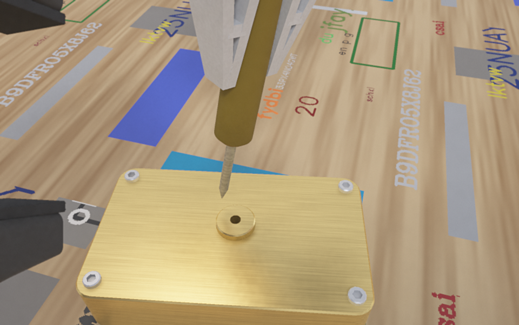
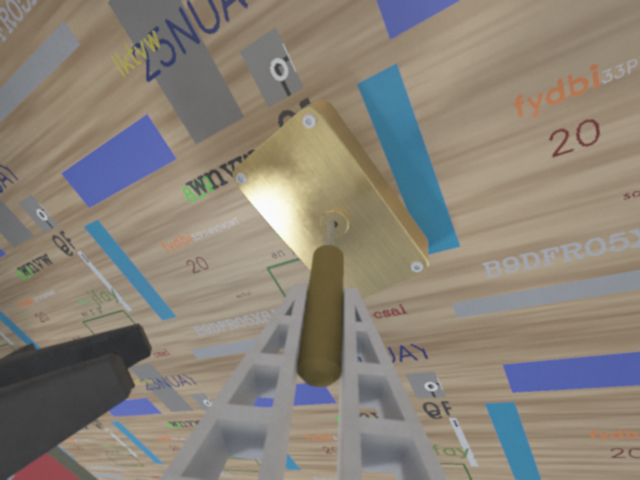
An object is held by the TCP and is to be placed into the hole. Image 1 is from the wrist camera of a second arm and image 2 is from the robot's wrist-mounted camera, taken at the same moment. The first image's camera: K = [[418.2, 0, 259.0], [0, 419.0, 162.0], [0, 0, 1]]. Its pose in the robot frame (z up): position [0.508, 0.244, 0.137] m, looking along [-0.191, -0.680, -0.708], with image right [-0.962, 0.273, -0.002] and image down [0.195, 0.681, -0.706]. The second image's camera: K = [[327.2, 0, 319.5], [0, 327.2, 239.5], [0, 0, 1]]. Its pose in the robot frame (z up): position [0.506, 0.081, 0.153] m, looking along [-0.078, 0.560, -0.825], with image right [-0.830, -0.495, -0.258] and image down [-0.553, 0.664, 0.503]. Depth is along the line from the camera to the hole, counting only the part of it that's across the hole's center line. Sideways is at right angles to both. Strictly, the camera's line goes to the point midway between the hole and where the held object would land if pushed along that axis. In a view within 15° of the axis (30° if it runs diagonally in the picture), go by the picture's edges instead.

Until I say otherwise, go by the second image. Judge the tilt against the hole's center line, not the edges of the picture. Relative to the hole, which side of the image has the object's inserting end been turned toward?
Left
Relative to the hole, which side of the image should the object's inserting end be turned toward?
Right
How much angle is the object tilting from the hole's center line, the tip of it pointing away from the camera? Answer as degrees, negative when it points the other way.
0
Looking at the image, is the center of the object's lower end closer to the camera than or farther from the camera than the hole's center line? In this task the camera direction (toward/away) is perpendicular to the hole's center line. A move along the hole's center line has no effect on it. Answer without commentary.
Closer
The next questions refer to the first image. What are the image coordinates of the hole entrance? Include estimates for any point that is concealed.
(235, 219)
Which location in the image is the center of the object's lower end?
(221, 198)
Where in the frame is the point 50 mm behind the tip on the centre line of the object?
(245, 64)
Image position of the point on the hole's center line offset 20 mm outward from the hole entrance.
(232, 179)
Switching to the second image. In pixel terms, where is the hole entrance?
(334, 224)
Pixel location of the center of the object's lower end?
(331, 218)
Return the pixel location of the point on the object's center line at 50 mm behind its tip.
(324, 303)
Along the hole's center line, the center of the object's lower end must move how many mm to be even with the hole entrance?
6.1 mm
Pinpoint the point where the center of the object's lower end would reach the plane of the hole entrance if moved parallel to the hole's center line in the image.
(334, 212)
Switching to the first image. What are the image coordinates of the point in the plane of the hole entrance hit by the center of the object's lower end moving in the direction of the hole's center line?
(223, 209)
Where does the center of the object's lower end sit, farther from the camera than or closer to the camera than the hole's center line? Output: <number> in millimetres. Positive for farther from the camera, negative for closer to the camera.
4.9
